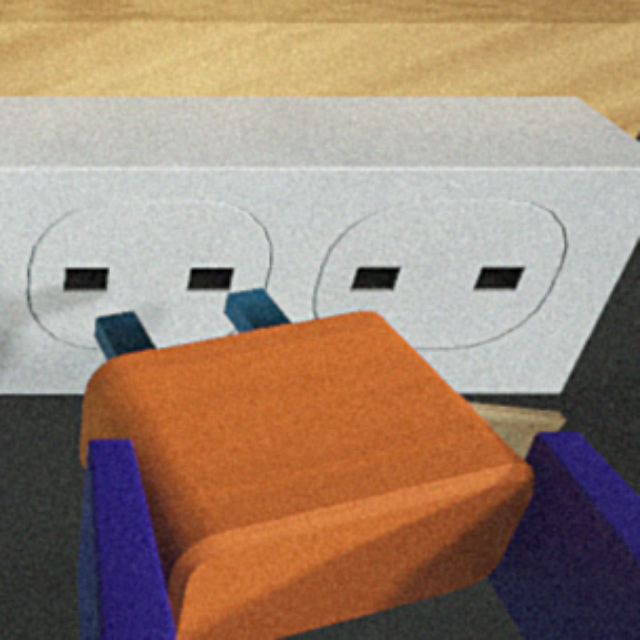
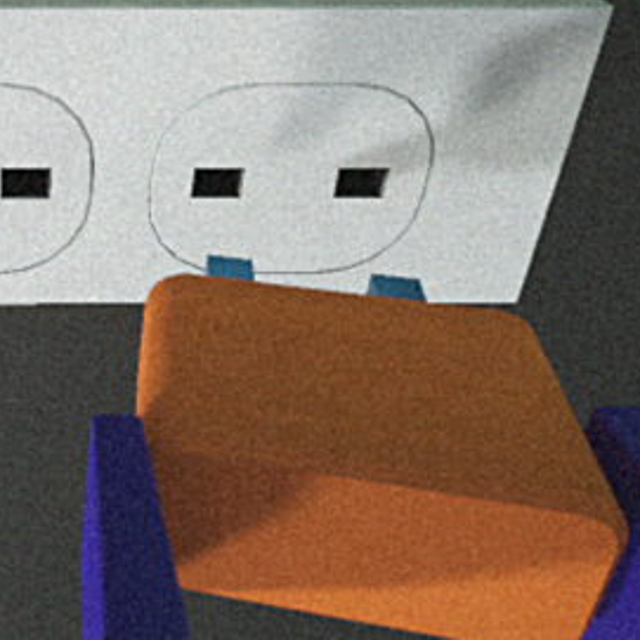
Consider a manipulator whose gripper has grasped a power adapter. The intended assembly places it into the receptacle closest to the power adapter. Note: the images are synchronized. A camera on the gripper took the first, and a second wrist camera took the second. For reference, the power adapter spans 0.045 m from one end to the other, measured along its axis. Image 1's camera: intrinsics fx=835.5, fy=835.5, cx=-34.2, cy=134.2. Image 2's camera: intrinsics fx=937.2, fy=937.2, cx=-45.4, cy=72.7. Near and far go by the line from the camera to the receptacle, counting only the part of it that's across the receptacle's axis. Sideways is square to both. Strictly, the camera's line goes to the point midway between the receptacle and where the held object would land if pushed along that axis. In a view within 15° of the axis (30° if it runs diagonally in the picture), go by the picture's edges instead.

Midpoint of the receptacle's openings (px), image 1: (148, 279)
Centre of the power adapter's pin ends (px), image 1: (178, 309)
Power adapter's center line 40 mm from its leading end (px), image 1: (329, 533)
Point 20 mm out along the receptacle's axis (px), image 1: (173, 363)
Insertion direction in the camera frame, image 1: [-0.01, -0.50, 0.86]
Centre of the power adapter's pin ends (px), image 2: (308, 275)
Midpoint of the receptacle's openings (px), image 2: (289, 183)
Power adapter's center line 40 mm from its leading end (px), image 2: (353, 512)
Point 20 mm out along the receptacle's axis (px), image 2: (338, 263)
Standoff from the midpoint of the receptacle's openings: 14.5 mm
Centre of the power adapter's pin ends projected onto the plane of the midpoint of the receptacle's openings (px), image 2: (275, 216)
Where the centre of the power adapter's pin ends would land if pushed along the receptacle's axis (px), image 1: (158, 251)
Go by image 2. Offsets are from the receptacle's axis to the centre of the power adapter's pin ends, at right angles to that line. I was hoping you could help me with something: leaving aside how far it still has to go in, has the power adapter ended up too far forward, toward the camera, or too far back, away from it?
back
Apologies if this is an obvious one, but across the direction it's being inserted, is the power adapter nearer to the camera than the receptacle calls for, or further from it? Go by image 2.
further
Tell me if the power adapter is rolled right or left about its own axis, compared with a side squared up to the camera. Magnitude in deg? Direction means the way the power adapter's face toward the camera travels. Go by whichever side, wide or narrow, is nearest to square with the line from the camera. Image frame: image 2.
Right, 16°
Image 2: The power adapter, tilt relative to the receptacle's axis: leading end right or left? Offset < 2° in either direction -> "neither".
Right
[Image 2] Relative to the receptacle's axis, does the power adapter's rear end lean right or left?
Left
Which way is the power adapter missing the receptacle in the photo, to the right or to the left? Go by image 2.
It's missing it to the left.
